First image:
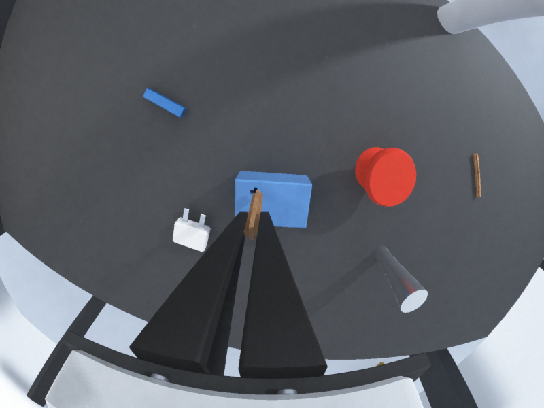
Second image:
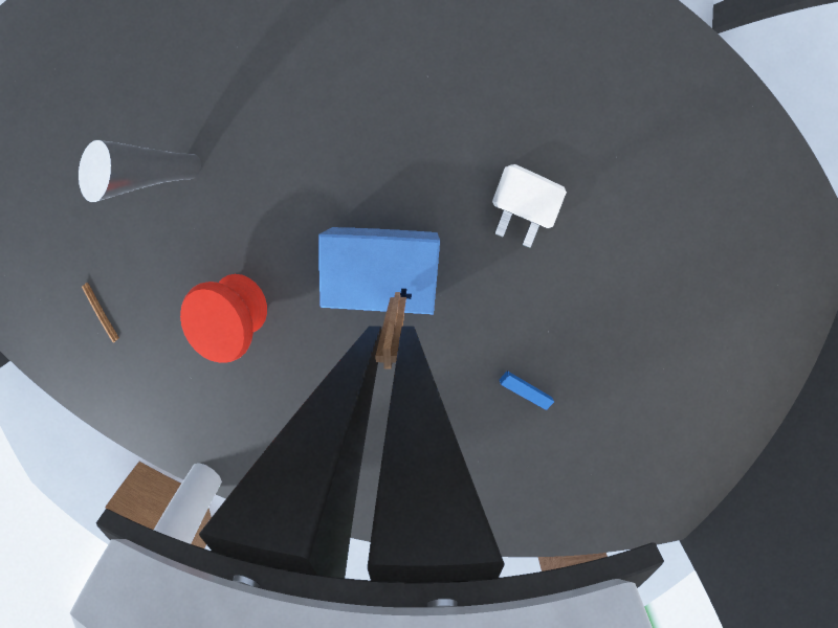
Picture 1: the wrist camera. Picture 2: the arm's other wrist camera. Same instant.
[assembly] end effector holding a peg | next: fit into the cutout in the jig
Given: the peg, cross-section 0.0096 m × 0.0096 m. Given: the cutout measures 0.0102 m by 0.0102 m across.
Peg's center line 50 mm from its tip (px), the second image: [391, 333]
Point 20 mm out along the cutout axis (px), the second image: [402, 306]
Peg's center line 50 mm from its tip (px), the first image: [254, 216]
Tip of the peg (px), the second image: [397, 299]
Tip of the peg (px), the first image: [258, 194]

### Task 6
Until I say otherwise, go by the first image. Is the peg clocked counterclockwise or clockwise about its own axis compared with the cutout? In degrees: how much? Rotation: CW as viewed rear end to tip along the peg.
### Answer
Counterclockwise, 3.9°
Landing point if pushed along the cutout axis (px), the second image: [398, 295]
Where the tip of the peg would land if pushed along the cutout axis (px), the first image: [258, 192]

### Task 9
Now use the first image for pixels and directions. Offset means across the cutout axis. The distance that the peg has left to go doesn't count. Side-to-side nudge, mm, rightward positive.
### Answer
-3 mm

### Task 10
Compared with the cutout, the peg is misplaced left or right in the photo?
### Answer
Right

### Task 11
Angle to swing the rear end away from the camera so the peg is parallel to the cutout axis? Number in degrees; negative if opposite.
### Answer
0.0
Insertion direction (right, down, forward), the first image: [0.00, -0.37, 0.93]
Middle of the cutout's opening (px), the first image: [255, 192]
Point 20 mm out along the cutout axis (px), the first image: [253, 199]
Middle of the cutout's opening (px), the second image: [403, 296]

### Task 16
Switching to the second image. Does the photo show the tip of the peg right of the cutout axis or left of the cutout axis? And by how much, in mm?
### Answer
Left, 3 mm

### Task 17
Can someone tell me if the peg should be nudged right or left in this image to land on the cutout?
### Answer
It should be nudged right.
